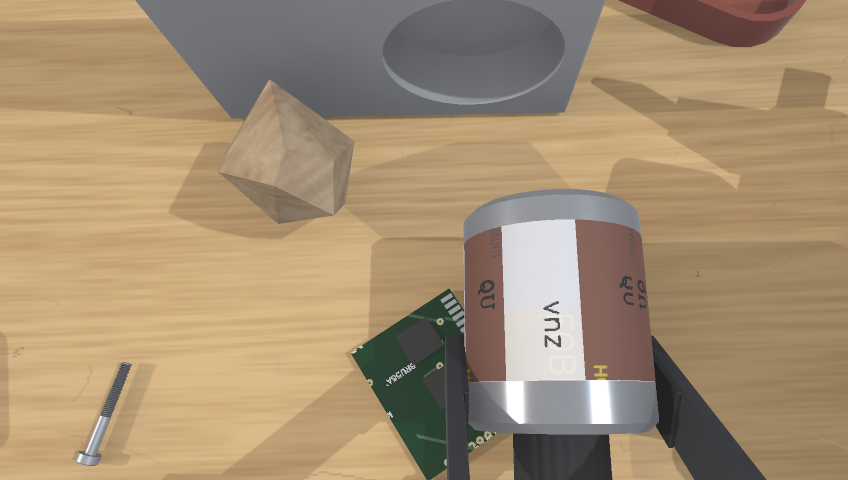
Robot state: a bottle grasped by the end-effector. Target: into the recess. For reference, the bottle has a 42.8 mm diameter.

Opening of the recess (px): (472, 59)
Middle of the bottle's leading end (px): (548, 216)
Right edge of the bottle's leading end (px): (628, 213)
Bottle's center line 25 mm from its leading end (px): (553, 315)
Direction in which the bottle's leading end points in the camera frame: [0.00, -0.97, 0.26]
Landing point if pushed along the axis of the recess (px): (540, 71)
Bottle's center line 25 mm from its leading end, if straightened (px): (553, 315)
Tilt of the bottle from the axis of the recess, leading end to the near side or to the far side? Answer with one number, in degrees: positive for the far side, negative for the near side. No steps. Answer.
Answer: 0
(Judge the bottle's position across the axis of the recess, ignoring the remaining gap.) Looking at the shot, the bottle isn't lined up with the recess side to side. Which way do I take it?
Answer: Left
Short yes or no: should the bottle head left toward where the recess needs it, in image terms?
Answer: Yes
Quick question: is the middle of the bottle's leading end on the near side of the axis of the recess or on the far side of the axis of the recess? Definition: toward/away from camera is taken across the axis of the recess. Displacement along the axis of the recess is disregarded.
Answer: Far side
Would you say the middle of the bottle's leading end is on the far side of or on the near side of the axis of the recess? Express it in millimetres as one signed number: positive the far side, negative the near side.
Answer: +8
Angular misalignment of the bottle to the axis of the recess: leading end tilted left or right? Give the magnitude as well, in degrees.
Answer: 0°
